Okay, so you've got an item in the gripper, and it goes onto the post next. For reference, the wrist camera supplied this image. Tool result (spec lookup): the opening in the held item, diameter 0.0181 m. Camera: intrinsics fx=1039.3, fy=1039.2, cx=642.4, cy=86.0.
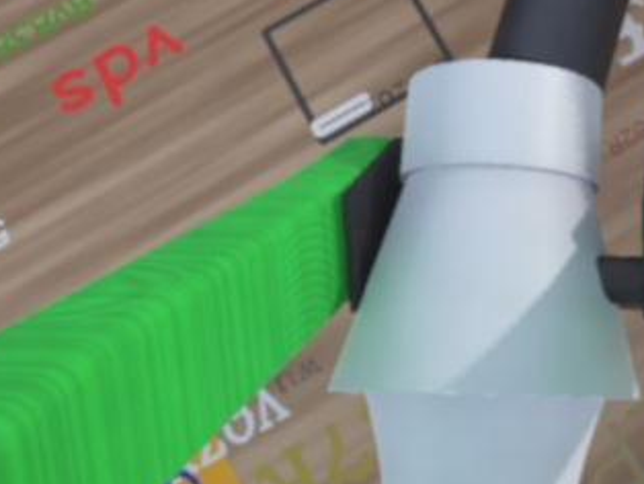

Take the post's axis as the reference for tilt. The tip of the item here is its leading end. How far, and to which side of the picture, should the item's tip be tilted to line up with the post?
12.9° to the right
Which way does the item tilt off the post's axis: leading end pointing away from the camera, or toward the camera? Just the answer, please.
away
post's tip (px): [544, 79]
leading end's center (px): [506, 89]
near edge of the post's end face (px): [550, 63]
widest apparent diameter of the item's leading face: 193 px
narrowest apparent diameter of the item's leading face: 55 px
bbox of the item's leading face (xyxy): [409, 59, 602, 115]
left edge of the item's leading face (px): [409, 81]
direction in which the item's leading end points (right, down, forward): [0.02, -0.96, 0.30]
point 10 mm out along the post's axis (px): [524, 144]
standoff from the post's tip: 3 mm
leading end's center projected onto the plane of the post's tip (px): [513, 68]
